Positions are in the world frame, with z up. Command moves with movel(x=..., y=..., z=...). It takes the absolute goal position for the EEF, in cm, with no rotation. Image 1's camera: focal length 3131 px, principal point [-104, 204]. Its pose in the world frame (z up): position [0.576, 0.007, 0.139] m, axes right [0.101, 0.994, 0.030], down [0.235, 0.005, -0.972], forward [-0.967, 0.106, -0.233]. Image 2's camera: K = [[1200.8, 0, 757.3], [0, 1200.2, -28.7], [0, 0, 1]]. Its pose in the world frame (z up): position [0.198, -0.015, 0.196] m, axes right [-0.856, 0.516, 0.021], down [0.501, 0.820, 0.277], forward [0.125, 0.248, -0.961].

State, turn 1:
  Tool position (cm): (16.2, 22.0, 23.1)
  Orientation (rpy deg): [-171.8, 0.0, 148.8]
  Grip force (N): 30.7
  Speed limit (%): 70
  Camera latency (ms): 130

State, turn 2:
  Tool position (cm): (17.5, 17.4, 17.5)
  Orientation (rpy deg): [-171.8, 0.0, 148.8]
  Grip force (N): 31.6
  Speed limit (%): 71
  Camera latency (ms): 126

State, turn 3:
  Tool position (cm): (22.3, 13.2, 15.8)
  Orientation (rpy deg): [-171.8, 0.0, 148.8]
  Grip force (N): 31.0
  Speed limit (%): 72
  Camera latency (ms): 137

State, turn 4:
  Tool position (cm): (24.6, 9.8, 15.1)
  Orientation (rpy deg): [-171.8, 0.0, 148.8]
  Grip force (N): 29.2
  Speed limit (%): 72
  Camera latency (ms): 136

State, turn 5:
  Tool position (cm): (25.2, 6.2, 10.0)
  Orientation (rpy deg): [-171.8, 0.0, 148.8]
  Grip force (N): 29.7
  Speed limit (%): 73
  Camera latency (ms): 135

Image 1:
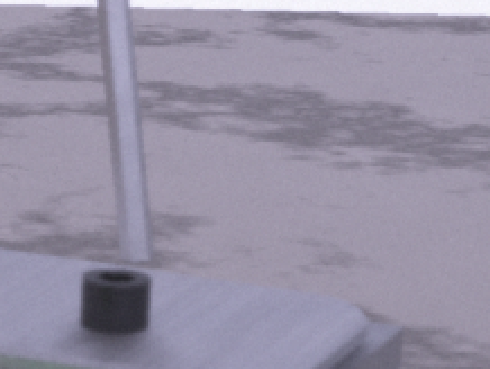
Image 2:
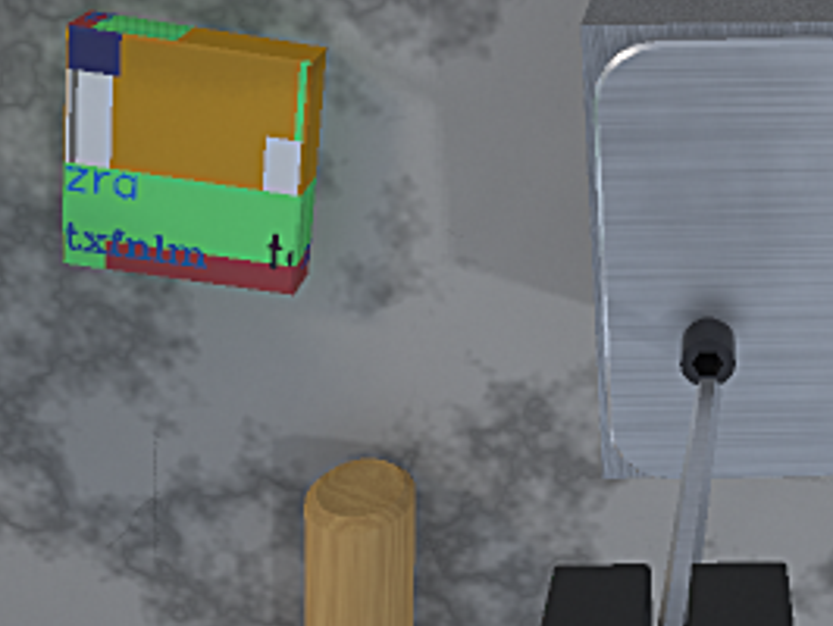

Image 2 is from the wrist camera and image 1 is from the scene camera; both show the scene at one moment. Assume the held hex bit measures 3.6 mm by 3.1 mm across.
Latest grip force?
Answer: 29.7 N
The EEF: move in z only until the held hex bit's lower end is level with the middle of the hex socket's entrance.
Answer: movel(x=25.2, y=6.2, z=9.8)
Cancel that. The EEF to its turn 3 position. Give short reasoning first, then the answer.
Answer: Now at (25.2, 6.2, 10.0)
Move by (-2.9, 7.0, 5.8)
x: 25.2 - 2.9 = 22.3
y: 6.2 + 7.0 = 13.2
z: 10.0 + 5.8 = 15.8
=> movel(x=22.3, y=13.2, z=15.8)
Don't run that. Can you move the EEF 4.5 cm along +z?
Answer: movel(x=25.2, y=6.2, z=14.5)
